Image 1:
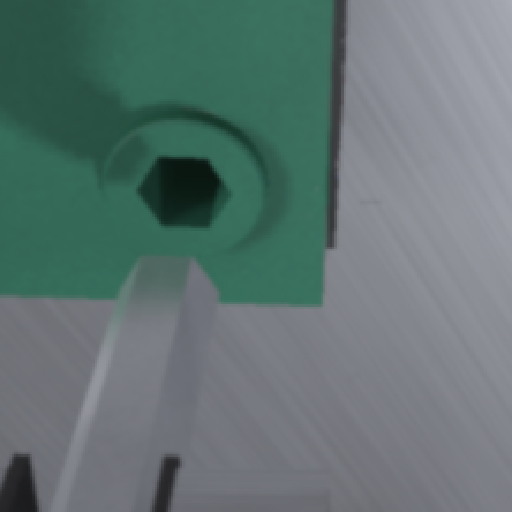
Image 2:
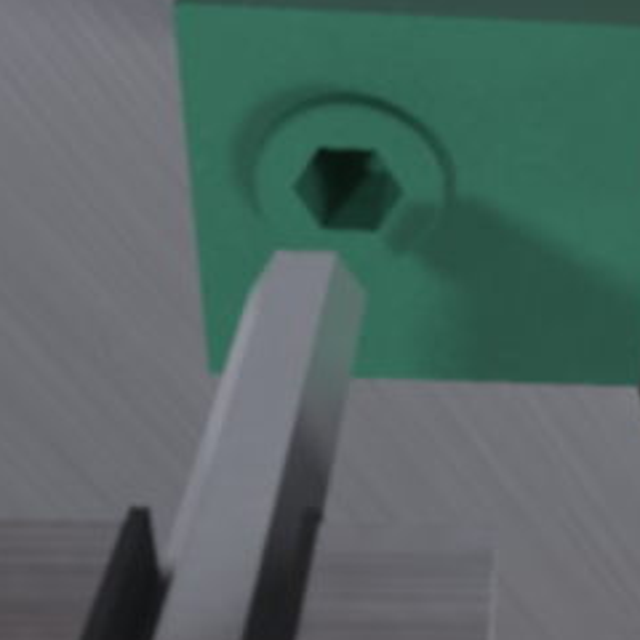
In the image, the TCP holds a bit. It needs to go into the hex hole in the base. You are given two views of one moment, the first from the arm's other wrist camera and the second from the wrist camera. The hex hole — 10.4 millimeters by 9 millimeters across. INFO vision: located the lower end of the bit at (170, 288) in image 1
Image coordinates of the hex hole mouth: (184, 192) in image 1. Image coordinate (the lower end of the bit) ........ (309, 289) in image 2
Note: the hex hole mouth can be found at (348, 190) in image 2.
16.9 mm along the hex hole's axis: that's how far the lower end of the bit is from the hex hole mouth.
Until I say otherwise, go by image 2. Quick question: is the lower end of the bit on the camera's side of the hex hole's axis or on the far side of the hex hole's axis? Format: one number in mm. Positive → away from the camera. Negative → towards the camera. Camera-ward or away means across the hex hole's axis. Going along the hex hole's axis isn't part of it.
0
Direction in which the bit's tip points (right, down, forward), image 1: [-0.04, -0.51, 0.86]

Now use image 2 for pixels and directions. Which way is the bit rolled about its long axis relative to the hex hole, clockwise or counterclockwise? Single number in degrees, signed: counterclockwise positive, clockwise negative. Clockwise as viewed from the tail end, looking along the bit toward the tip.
1

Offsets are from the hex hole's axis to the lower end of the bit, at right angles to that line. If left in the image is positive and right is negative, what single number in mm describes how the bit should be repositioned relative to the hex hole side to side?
-1 mm

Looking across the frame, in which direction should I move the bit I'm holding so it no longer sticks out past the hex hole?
To the right.
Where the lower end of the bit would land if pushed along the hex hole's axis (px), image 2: (337, 185)
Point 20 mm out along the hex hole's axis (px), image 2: (317, 316)
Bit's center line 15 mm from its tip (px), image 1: (144, 391)
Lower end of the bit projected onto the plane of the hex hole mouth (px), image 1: (193, 196)
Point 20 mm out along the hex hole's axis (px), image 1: (154, 303)
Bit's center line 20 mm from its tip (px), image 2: (267, 452)

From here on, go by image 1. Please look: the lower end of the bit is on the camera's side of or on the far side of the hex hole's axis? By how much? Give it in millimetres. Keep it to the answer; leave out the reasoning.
0 mm

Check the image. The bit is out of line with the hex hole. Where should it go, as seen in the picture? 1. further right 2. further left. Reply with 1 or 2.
2

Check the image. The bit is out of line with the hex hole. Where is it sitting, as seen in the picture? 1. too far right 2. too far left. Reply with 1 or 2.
1
